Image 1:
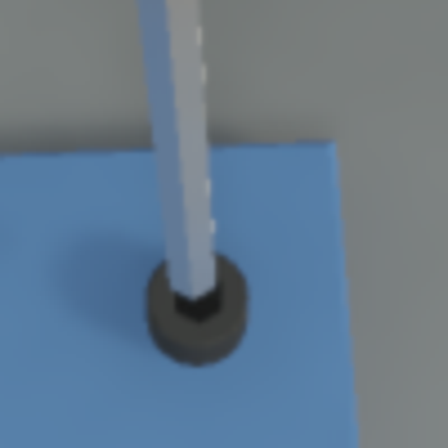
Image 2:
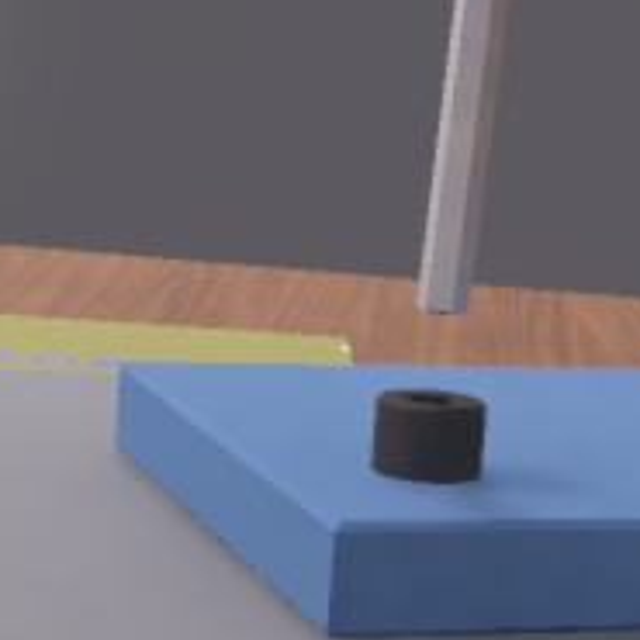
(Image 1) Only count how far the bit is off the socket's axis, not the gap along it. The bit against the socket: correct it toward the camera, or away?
away
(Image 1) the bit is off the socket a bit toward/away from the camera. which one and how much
toward, 0.7 mm
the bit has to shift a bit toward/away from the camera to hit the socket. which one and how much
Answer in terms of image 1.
away, 0.7 mm
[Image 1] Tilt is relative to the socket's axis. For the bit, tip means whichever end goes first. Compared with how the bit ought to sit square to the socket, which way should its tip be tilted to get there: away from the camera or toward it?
Away from the camera
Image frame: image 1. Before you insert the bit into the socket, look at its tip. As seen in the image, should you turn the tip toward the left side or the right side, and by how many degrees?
The left side, 2 degrees
